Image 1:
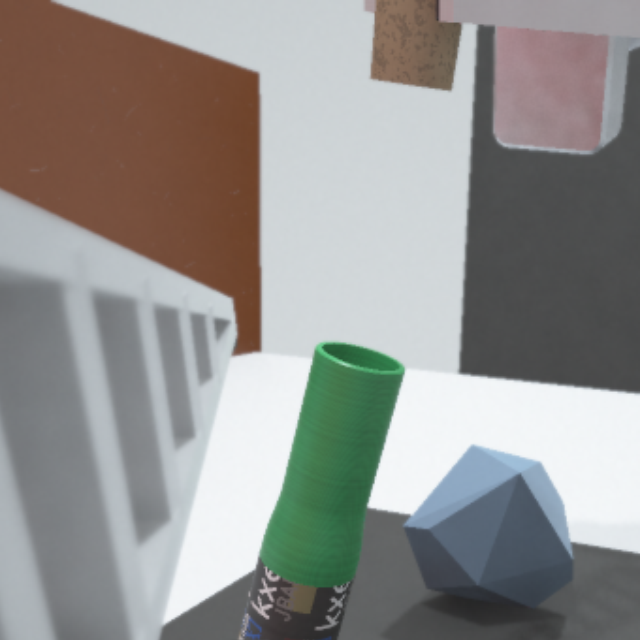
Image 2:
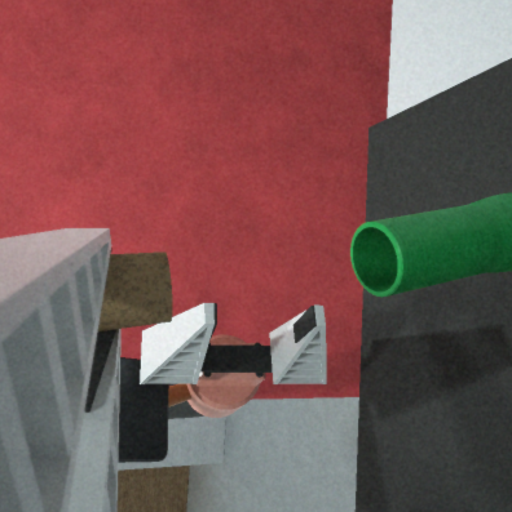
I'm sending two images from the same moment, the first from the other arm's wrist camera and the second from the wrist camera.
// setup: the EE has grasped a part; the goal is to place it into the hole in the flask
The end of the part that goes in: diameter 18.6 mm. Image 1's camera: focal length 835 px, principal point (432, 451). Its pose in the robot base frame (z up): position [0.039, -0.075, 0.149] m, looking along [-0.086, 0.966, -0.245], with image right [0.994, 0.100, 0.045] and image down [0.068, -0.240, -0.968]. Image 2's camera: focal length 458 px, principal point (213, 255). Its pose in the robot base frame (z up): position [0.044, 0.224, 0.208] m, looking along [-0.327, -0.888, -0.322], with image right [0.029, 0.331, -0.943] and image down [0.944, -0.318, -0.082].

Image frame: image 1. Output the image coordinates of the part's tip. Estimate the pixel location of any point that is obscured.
(411, 85)

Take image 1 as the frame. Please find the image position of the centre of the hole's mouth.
(361, 356)

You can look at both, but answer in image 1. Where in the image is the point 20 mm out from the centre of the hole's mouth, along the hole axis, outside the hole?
(382, 275)

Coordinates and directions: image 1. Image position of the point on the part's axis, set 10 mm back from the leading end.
(417, 33)

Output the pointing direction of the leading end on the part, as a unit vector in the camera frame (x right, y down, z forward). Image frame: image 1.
[-0.14, 0.90, 0.40]

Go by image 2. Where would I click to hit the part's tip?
(167, 286)

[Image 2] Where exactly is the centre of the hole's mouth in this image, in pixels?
(373, 259)

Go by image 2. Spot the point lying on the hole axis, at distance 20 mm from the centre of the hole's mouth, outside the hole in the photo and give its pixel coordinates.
(314, 271)

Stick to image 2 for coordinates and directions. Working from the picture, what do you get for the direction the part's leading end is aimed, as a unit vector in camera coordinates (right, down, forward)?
[0.98, -0.07, 0.21]

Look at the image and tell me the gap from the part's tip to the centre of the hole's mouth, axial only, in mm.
60.7

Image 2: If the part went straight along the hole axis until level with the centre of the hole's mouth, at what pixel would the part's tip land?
(366, 248)

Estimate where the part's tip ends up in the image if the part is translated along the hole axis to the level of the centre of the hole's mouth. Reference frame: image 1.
(343, 352)

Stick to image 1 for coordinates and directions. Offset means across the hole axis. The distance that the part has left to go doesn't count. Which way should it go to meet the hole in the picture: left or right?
Right

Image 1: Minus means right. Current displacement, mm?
4.2 mm

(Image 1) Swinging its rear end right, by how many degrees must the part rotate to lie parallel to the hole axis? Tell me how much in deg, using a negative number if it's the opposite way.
8

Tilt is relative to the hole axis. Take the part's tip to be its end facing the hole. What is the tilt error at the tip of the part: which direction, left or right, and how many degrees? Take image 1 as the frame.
Right, 8°

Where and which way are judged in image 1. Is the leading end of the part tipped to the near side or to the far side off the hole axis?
far side

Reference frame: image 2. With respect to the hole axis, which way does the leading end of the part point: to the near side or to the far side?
near side

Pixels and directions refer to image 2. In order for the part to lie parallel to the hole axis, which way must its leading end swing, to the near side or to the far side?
far side
